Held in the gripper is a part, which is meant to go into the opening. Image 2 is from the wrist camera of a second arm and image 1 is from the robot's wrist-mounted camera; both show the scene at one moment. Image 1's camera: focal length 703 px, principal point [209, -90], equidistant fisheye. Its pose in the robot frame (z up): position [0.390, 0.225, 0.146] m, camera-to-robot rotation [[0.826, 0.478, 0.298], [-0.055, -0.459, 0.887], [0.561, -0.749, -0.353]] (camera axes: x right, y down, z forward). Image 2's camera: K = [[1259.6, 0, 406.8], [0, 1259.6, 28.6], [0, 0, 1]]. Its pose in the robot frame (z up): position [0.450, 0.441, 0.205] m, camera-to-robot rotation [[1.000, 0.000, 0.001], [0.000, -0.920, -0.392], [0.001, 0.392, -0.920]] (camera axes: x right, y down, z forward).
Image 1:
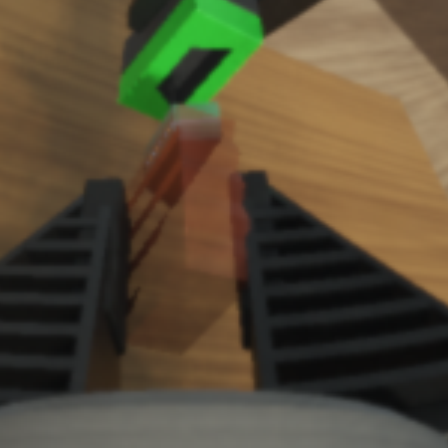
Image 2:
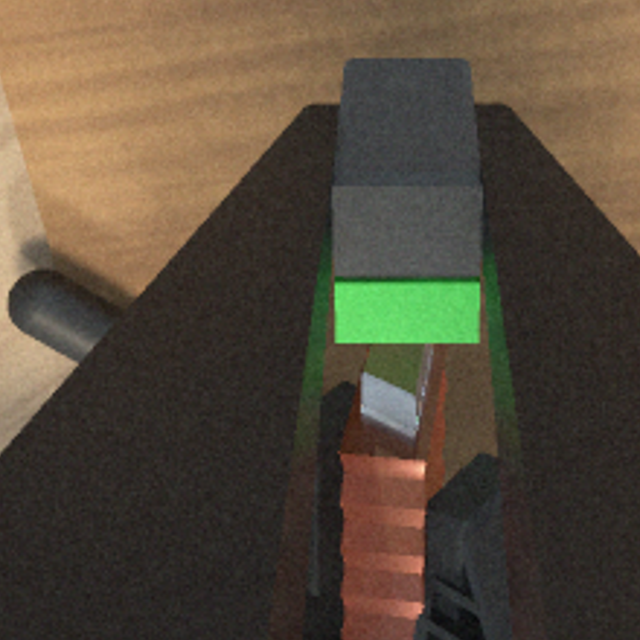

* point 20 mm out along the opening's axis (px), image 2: [407, 384]
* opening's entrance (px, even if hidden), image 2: [407, 266]
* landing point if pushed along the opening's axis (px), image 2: [397, 252]
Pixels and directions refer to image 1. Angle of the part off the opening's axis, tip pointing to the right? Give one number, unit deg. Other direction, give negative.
-1
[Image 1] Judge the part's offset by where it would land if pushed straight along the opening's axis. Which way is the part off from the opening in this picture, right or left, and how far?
Left, 3.0 mm
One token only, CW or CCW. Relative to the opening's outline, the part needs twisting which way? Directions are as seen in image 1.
CW
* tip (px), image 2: [397, 345]
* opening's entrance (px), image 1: [188, 75]
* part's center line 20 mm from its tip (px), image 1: [179, 203]
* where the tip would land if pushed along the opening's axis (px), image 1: [175, 82]
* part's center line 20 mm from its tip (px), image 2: [396, 458]
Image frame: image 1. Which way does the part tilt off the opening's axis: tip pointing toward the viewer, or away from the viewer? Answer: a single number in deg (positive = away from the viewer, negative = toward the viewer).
3
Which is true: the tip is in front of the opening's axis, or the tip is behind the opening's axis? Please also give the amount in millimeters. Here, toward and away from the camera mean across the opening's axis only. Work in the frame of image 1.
2.0 mm behind
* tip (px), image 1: [175, 132]
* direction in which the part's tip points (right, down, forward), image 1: [-0.07, -0.43, 0.90]
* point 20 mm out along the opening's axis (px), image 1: [190, 140]
